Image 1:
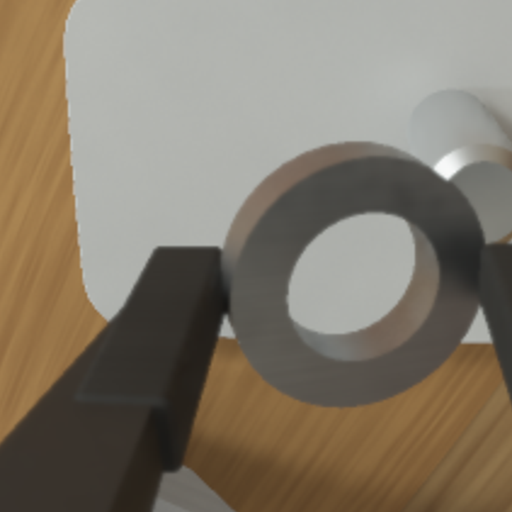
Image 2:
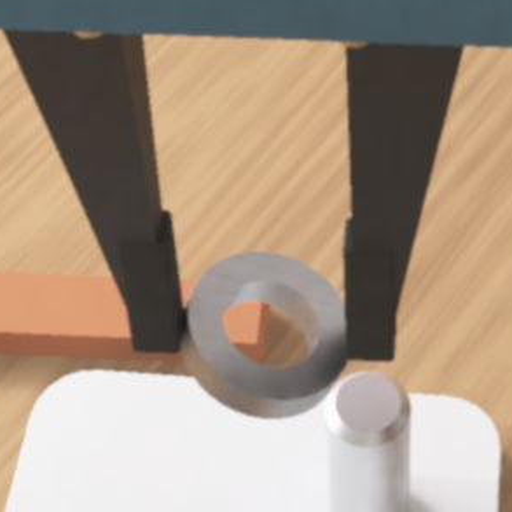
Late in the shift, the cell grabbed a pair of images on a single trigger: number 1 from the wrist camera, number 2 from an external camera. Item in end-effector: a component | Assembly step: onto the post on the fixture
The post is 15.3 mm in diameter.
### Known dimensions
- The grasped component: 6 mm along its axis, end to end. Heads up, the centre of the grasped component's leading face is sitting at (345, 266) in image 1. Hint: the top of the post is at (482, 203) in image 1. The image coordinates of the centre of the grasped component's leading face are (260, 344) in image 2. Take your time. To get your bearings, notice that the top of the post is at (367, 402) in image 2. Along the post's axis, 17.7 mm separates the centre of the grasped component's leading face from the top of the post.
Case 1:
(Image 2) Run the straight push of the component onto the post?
No. Swing the component's back end 19° left, pivoting on its leading end. Move the component 17.9 mm right and 1.6 mm toward the camera. Then guide it straight on.
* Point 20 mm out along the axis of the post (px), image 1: (510, 267)
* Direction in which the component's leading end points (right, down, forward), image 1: [-0.32, -0.28, 0.90]
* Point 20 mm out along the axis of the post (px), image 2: (366, 337)
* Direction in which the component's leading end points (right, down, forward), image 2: [-0.34, 0.70, 0.63]
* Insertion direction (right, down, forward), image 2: [-0.01, 0.74, 0.68]
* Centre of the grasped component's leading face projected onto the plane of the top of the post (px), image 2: (265, 401)
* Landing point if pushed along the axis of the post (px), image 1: (346, 209)

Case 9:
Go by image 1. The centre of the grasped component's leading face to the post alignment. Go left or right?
Right
